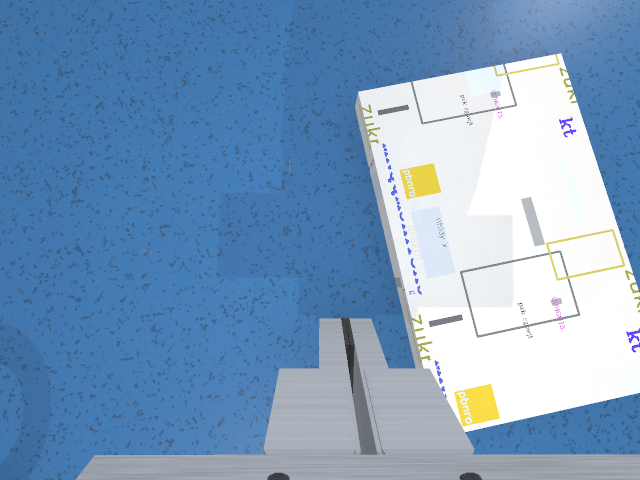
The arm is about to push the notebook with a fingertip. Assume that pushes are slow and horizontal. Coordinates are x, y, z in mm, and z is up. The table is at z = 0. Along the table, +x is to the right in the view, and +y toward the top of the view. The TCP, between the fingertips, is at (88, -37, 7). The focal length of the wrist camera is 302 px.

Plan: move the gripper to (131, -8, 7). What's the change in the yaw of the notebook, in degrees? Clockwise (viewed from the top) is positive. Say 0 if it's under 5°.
0
